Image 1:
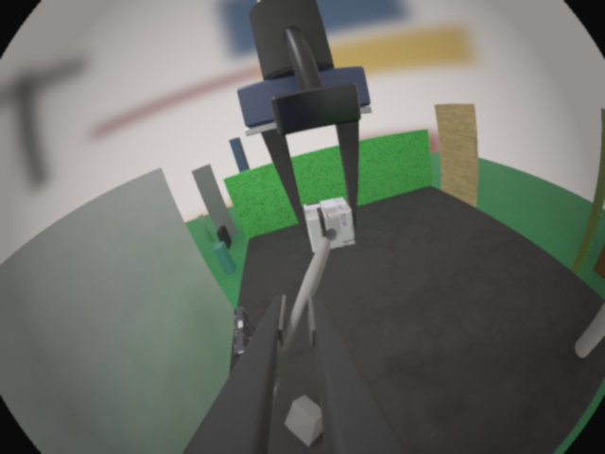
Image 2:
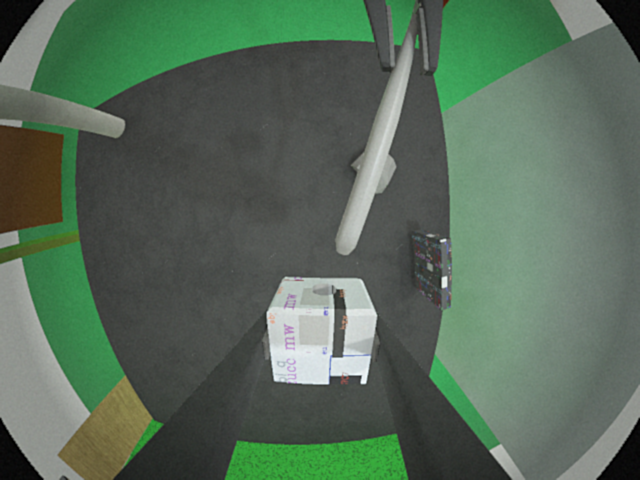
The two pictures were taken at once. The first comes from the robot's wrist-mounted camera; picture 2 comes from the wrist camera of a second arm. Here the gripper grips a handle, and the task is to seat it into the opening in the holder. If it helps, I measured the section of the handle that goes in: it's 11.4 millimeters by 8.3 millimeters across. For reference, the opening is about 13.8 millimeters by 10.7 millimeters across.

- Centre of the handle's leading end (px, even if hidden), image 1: (326, 242)
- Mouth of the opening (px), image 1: (331, 235)
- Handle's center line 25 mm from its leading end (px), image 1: (321, 256)
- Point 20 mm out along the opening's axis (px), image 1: (335, 245)
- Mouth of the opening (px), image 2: (324, 289)
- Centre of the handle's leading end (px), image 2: (342, 251)
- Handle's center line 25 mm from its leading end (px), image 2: (362, 193)
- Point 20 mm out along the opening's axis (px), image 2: (325, 246)
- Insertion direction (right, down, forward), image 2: [-0.02, 0.98, 0.19]
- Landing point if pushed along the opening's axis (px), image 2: (340, 293)
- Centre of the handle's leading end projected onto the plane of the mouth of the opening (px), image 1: (323, 232)
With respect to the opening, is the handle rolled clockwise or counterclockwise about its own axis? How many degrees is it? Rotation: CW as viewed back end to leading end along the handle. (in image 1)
1.8° clockwise
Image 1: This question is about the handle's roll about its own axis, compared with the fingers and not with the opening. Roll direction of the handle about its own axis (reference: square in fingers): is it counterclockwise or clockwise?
Counterclockwise
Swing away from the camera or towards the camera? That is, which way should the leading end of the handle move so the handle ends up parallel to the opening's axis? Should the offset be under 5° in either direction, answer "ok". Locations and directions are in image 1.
Towards
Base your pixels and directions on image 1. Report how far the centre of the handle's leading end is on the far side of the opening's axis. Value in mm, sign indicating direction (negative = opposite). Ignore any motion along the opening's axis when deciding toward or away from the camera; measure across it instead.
-5.3
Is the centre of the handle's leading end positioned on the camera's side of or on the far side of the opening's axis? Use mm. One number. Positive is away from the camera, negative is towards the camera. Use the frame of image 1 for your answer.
-5.3
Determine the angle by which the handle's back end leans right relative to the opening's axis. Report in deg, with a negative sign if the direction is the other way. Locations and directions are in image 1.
-15.0
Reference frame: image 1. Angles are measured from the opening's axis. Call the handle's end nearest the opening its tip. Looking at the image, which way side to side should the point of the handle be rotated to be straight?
Left
